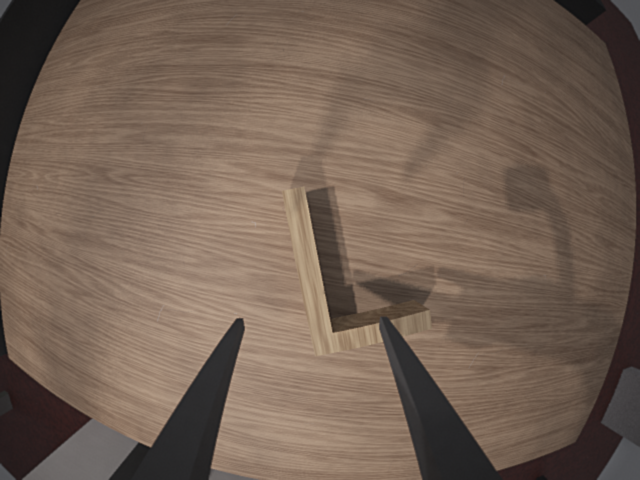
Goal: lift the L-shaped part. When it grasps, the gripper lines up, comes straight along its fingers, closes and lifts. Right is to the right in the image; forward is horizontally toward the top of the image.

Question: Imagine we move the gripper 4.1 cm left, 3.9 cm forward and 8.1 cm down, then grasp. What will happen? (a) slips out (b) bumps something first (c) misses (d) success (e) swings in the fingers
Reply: b

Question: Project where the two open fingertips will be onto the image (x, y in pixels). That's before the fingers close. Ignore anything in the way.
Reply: (216, 237) and (298, 236)

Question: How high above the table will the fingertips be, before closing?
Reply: 1.2 cm

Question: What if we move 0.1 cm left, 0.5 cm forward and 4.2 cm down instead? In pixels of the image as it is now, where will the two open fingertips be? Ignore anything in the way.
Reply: (259, 293) and (362, 292)

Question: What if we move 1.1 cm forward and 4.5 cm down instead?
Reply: (260, 283) and (362, 282)
